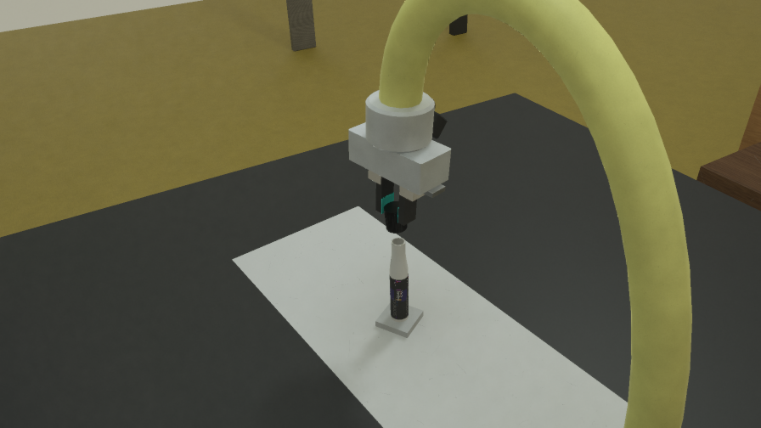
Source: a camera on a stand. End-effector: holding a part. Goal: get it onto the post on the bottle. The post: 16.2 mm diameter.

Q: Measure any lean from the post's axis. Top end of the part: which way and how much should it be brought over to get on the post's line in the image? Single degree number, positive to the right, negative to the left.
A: 4°

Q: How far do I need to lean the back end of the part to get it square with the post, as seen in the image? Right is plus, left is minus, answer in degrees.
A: 4°

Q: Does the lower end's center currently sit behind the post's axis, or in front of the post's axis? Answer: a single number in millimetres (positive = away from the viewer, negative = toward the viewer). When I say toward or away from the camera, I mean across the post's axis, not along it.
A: -6

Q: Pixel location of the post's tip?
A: (398, 241)

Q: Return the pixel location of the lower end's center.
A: (396, 227)

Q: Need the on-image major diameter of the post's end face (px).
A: 14 px

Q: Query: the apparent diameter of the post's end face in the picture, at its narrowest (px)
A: 8 px

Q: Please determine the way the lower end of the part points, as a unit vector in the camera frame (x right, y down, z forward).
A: [0.11, 0.83, 0.55]

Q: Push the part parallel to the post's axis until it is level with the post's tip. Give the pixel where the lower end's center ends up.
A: (397, 244)
